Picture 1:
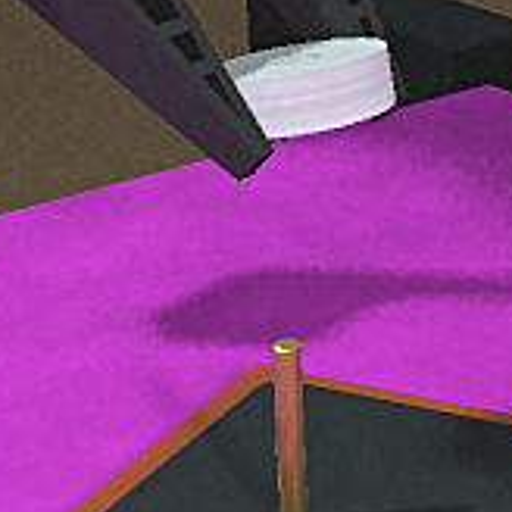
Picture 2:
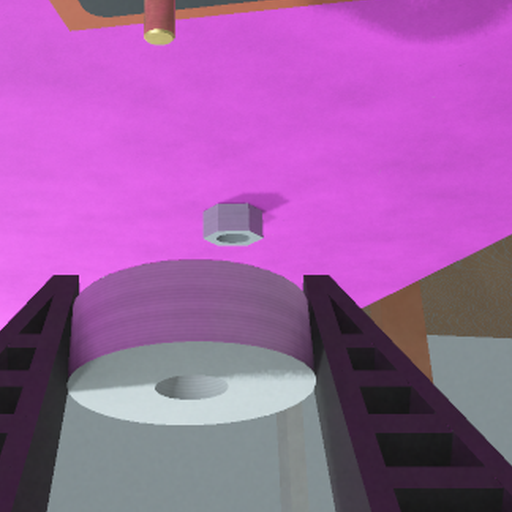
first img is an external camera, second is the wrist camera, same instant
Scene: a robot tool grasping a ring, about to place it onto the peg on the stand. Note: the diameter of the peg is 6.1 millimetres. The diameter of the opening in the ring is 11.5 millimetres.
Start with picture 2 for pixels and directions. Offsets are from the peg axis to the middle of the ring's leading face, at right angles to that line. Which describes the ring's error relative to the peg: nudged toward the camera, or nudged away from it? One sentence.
It's nudged away from the camera.
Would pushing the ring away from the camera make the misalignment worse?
Yes
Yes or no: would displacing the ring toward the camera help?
Yes
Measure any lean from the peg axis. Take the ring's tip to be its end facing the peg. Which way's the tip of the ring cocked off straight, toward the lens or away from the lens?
Away
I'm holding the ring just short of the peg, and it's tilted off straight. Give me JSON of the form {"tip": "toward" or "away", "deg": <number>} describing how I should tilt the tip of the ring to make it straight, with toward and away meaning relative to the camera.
{"tip": "toward", "deg": 11.0}
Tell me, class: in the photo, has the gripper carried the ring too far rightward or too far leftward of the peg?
It has carried it too far rightward.
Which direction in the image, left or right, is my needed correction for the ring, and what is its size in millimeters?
Left, 5.8 mm
